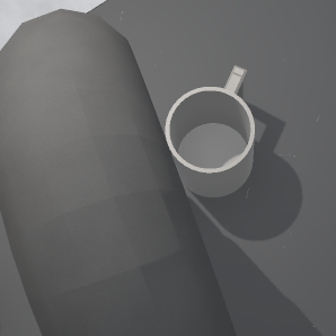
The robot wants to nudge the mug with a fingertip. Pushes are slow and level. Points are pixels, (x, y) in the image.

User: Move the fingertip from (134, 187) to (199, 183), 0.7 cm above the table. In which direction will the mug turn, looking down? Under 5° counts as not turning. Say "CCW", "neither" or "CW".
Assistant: CCW
